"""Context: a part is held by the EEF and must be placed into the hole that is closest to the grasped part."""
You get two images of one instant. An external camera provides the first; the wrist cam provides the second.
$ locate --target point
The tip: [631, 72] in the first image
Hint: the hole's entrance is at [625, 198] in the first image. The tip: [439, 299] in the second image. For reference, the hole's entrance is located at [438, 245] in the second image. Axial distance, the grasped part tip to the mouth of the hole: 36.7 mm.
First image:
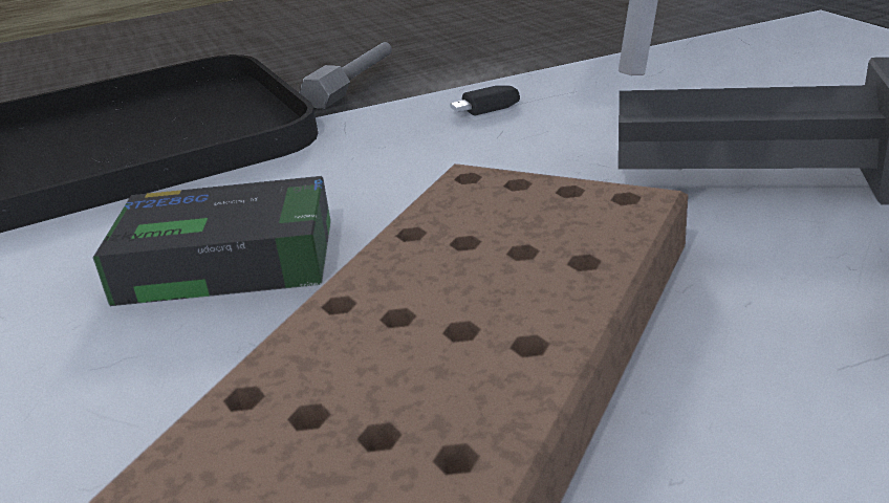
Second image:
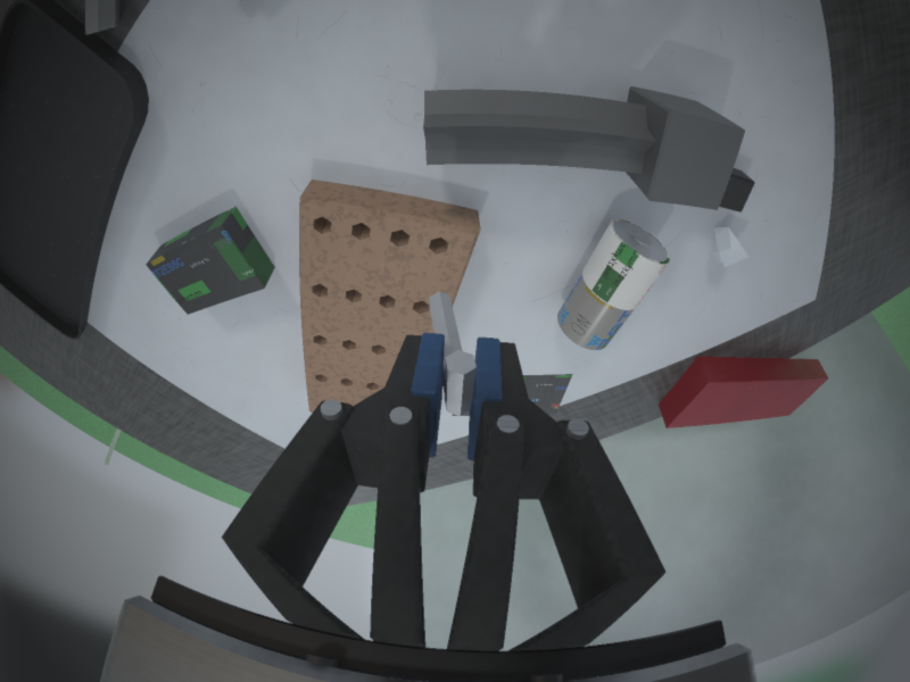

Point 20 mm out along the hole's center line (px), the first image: [627, 133]
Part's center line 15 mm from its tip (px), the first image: [641, 15]
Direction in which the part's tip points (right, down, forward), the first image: [-0.06, 0.87, 0.48]
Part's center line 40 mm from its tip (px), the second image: [457, 393]
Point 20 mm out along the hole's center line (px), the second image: [437, 275]
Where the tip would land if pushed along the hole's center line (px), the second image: [440, 240]
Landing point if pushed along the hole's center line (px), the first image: [629, 194]

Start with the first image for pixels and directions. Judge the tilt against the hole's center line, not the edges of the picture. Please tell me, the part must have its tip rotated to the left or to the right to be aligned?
To the right.

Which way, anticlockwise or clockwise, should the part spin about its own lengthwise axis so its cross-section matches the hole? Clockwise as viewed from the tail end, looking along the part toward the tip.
Clockwise

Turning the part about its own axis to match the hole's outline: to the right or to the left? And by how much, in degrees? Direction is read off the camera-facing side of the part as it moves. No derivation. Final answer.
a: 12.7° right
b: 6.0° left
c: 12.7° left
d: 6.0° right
c

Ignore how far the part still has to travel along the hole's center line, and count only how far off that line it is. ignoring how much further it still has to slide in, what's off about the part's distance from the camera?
it's too far

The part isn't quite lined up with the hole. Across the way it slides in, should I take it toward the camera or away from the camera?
toward

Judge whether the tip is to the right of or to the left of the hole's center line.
Right

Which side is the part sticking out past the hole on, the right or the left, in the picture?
right

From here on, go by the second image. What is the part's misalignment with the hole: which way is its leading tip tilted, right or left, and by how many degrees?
Left, 8.0 degrees

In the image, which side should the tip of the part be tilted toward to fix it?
Right
